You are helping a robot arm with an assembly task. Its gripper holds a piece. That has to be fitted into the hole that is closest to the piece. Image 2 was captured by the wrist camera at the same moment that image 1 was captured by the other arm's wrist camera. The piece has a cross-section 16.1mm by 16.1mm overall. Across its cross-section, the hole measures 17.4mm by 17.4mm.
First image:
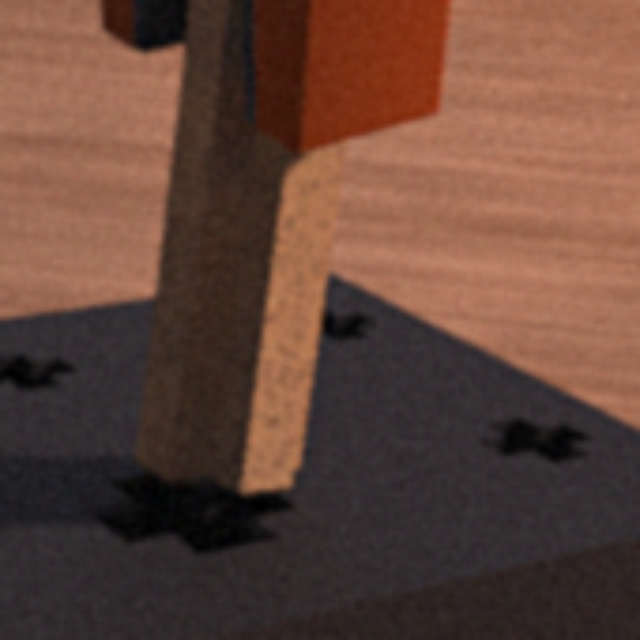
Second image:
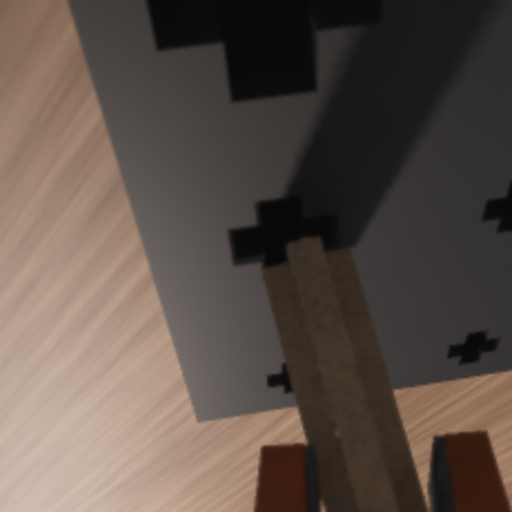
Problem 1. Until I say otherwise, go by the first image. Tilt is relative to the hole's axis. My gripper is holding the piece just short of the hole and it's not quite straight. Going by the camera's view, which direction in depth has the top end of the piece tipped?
Away from the camera
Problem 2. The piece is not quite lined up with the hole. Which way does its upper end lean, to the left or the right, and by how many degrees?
To the right, 6°
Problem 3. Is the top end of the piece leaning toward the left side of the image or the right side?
Right side
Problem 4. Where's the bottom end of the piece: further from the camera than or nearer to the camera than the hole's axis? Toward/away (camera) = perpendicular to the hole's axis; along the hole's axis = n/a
further
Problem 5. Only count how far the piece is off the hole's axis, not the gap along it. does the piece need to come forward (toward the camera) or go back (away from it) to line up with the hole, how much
forward, 5.3 mm
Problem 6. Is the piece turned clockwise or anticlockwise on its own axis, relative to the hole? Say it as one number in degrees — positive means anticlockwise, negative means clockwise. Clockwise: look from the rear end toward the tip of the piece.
6
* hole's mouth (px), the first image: (191, 508)
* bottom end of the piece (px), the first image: (216, 474)
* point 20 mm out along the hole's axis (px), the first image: (197, 314)
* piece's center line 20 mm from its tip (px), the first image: (242, 278)
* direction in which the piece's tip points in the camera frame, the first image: [-0.12, 0.96, 0.25]
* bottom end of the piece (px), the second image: (305, 263)
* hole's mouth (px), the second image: (284, 240)
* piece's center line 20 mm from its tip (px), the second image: (333, 362)
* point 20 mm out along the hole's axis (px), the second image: (305, 333)
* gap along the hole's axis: 1.5 mm
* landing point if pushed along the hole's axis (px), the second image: (304, 256)
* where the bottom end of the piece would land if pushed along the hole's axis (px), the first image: (216, 487)
